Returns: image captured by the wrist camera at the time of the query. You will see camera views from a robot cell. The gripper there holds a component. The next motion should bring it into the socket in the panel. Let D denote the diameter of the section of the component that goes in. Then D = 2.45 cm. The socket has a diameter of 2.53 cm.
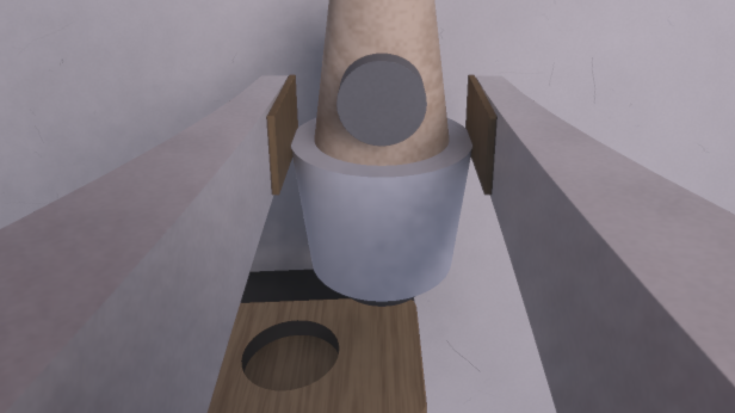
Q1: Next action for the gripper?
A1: Swing the component's rear end 2.2 degrees to the left, pivoting on its leading end. Move the component 25.4 mm to the left and 7.4 mm toward the viewer. Then push it straight in.
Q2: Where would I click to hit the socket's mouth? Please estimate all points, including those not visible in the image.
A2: (290, 352)
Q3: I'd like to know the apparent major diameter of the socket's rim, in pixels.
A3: 100 px
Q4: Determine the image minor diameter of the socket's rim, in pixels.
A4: 68 px
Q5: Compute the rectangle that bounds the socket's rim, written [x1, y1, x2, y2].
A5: [241, 320, 339, 390]
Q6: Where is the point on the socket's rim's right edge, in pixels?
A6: (339, 346)
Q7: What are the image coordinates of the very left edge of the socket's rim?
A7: (241, 358)
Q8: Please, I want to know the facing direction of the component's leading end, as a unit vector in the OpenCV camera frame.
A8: [0.00, 0.95, 0.32]
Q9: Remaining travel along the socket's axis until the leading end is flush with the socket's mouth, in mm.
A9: 14.3 mm
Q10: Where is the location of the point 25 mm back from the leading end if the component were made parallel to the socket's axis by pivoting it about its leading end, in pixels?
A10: (377, 194)
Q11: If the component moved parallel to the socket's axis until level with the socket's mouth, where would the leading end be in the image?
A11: (383, 322)
